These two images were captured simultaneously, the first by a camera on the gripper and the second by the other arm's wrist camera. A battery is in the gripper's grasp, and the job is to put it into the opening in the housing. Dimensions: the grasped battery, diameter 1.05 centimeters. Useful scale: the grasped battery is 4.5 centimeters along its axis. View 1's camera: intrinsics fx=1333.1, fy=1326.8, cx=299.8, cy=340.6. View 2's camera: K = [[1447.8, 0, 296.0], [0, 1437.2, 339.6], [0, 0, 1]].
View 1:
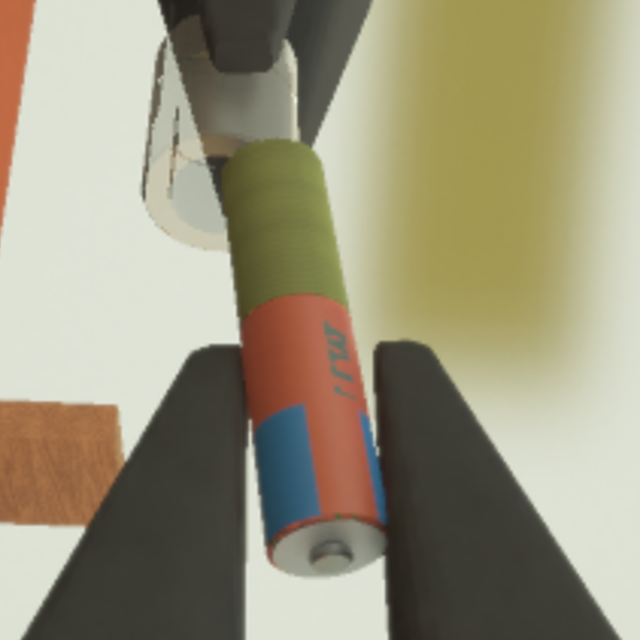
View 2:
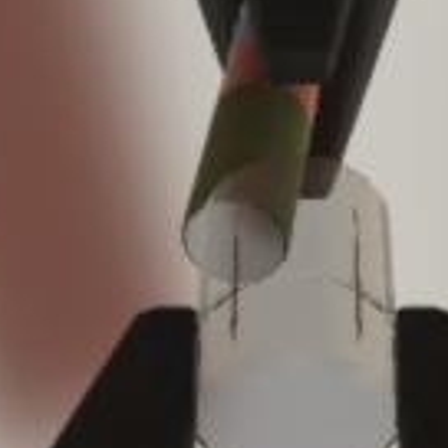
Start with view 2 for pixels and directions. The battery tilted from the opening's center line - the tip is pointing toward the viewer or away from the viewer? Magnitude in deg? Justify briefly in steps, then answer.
Tip at (234, 242)
20 mm back along its center line: (260, 128)
If it were straight, that would be at (240, 110)
The difference has a component of 15.6 px away from the viewer
At about 7.46 px/mm, that's 15.6 / 7.46 = 2.1 mm
Its back end leans asin(2.1 / 20) = 6° that way, so its tip points toward the viewer
Answer: 6° toward
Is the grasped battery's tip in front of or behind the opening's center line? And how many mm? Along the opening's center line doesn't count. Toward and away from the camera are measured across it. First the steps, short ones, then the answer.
View 2: tip at (234, 242), opening at (296, 223)
View 1: tip at (271, 173), opening at (220, 196)
Let g be the gap along the axis, d the offset away from view 2's camera, and s the offset to the right in view 2
s ≈ -5.7 mm
In view 2 it looks -1.8 mm out along the axis: 0.68 g - 0.73 d - 0.02 s = -1.8
In view 1 it looks 5.2 mm across the axis (right is positive): 0.99 d + 0.13 s = 5.2
Solving: g = 3.6 mm, d = 6.0 mm
Answer: 6.0 mm behind
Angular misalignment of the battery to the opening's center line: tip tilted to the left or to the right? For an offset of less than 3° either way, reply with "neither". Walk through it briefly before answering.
Tip at (234, 242)
20 mm back along its center line: (260, 128)
If it were straight, that would be at (240, 110)
The difference has a component of 20.8 px to the right
At about 9.56 px/mm, that's 20.8 / 9.56 = 2.2 mm
Its back end leans asin(2.2 / 20) = 6° that way, so its tip points to the left
Answer: Left
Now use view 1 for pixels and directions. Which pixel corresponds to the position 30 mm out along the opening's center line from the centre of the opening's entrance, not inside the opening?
(210, 407)
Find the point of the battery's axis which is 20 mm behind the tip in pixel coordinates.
(295, 324)
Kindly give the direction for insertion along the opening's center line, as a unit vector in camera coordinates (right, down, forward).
[-0.01, -0.72, 0.69]
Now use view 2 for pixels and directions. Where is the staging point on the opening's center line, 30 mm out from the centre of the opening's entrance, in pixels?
(296, 27)
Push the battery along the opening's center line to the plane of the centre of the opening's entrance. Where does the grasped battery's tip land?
(233, 268)
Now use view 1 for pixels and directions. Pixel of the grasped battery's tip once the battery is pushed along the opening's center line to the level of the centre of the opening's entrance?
(272, 151)
